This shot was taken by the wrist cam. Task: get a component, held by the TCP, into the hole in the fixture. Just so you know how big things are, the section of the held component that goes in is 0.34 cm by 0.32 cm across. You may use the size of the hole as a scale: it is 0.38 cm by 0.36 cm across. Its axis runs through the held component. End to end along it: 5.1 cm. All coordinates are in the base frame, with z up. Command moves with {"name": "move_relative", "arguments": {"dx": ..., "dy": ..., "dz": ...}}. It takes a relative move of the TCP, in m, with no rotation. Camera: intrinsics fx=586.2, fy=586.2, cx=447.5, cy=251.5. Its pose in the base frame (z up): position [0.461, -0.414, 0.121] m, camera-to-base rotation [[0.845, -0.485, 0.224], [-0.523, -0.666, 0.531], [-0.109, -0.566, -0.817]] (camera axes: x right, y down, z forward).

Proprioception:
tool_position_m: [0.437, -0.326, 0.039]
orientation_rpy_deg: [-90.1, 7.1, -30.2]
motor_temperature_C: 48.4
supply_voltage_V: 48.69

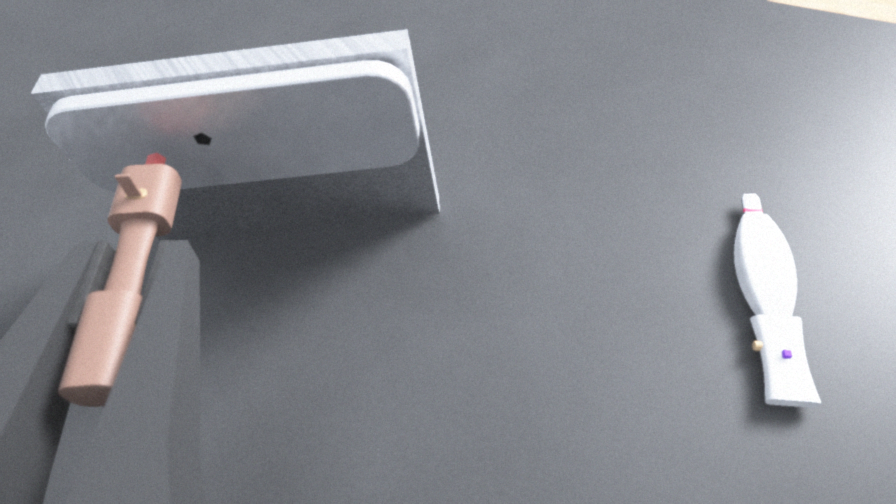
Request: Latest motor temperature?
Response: 48.4 C

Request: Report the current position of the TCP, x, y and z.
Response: [0.437, -0.326, 0.039]
